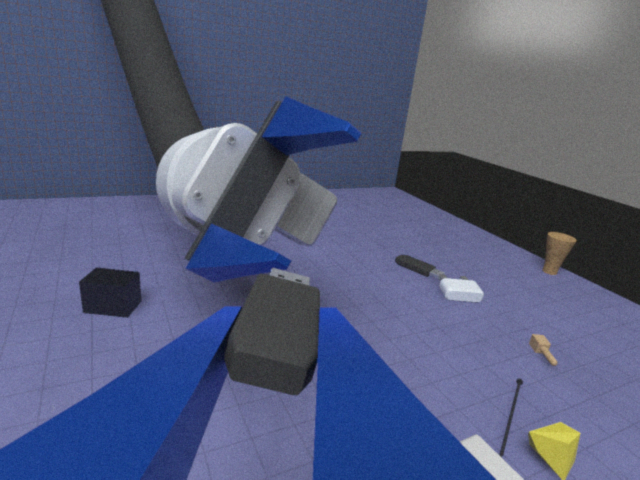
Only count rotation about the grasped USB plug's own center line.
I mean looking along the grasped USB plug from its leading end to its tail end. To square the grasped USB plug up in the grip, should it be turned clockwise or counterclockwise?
Clockwise

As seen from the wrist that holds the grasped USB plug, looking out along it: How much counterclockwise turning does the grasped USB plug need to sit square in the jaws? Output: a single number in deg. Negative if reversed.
15

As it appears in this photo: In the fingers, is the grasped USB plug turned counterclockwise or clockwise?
Clockwise

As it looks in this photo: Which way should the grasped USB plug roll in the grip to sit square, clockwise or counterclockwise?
Counterclockwise
